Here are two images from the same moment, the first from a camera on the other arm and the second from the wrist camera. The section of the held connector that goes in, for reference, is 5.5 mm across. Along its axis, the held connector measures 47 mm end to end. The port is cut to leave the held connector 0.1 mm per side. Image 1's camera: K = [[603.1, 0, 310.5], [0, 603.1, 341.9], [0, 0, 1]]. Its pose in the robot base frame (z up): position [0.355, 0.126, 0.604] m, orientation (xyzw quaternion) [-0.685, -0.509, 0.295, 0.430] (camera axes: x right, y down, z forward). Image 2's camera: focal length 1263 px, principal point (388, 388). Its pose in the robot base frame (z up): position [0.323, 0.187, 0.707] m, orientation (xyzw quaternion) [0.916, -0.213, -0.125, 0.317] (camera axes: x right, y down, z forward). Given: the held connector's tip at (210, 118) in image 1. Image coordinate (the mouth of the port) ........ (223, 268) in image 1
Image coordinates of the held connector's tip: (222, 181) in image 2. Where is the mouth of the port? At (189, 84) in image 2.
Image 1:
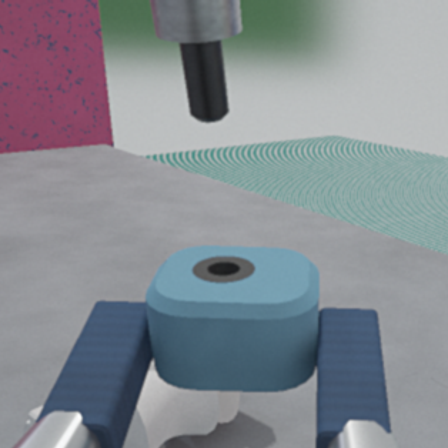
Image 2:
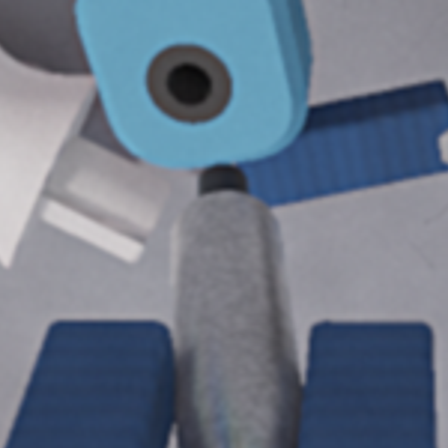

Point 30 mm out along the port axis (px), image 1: (213, 82)
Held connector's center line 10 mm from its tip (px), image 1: (200, 39)
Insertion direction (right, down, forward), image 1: [-0.03, 0.84, 0.53]
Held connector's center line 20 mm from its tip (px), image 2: (231, 291)
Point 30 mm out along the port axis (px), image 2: (152, 211)
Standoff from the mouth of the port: 26.5 mm
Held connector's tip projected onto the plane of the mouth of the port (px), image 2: (245, 72)
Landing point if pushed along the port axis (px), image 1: (220, 288)
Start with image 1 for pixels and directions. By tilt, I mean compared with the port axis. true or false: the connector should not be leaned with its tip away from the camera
true
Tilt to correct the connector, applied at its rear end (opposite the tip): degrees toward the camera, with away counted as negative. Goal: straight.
-8°
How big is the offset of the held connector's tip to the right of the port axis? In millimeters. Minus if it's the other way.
-0.7
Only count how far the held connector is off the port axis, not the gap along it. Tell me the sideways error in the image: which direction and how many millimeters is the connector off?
Left, 0.7 mm
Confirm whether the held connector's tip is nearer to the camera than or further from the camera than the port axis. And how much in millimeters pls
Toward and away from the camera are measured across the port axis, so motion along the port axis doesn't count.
7.2 mm nearer
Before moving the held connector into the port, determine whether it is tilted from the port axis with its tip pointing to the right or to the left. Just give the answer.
Right
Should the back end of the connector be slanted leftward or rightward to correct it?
It should be slanted rightward.
